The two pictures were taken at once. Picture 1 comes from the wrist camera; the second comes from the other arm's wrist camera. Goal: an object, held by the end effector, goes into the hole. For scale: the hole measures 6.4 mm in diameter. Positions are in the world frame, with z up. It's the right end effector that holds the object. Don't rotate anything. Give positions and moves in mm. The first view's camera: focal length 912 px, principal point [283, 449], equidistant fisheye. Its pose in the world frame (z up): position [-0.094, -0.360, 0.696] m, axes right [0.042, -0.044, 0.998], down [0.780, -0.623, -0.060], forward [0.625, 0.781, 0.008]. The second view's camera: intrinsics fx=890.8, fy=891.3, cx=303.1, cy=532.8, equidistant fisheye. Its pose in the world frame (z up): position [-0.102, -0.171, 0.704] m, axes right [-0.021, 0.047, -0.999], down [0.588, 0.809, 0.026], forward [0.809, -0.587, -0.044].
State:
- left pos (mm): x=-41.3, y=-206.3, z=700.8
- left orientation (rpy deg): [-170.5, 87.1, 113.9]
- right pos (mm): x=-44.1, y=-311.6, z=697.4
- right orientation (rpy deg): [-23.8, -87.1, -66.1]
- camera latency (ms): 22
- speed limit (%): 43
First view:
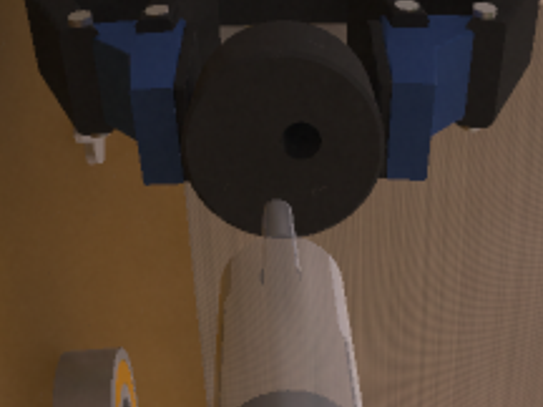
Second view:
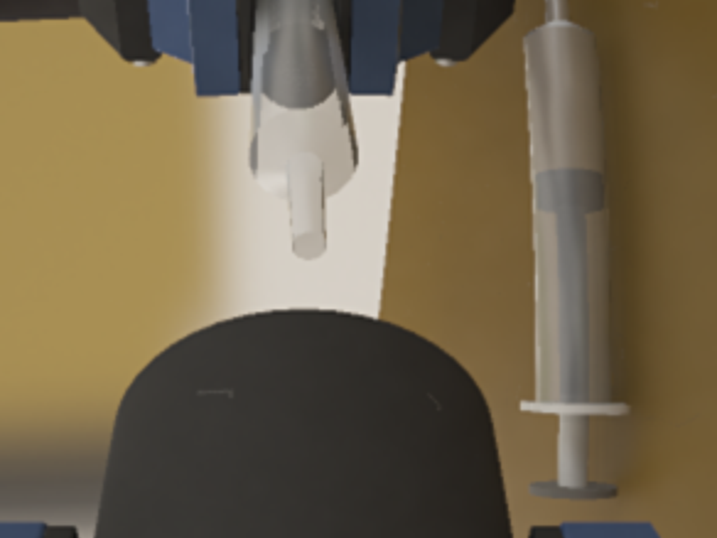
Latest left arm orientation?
[-170.5, 87.1, 113.9]
